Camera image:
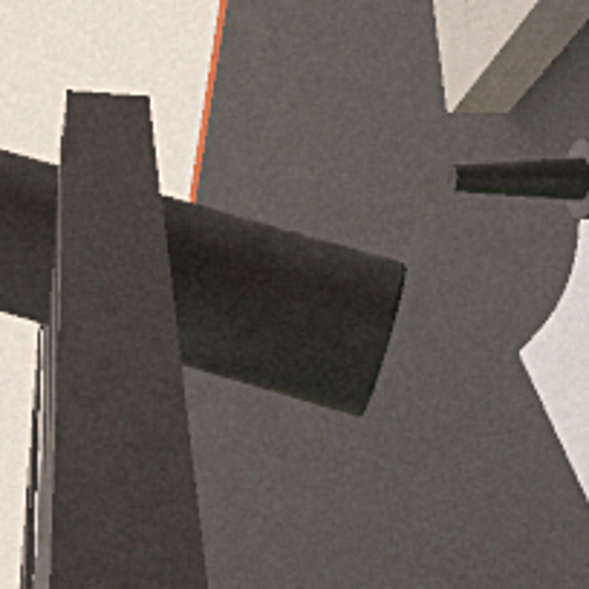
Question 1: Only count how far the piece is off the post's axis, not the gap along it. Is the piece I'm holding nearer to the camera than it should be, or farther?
It's nearer than it should be.

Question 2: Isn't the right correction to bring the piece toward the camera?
No

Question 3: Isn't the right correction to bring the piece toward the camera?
No

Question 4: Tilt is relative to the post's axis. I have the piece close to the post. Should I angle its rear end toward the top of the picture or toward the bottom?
Bottom

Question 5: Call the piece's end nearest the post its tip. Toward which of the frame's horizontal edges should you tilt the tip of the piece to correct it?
Toward the top edge

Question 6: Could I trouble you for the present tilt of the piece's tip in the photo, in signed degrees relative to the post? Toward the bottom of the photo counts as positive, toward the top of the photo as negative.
+16°

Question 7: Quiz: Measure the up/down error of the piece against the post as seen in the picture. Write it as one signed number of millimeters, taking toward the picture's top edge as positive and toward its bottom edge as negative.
-11.4 mm

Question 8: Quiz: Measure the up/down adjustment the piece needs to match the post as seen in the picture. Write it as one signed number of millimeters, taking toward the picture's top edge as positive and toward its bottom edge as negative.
+11.4 mm

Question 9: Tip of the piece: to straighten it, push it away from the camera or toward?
Away
